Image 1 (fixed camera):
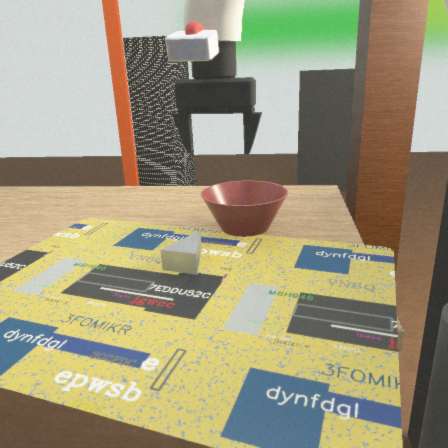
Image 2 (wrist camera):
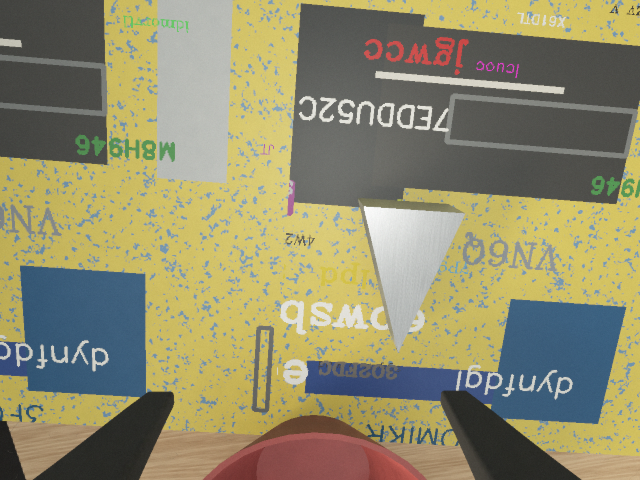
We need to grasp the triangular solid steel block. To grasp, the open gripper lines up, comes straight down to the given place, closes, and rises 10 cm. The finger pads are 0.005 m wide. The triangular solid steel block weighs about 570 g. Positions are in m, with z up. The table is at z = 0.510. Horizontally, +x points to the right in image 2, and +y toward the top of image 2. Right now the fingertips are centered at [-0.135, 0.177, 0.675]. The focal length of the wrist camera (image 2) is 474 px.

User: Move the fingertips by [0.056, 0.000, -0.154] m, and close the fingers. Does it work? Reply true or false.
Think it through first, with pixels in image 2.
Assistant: Open fingertips: [343, 251] and [464, 251]
Their height above the table: 0.012 m
Way in: clear.
The fingers overlap it by 0.021 m from their tips.
Width at the pads: 0.036 m
Once gripped, the pads press on it about 20° from head-on.
Weight: about 570 g
Center of mass: [403, 252], 0.001 m horizontally from the middle of where it's gripped
The pads can hold that.
Answer: true
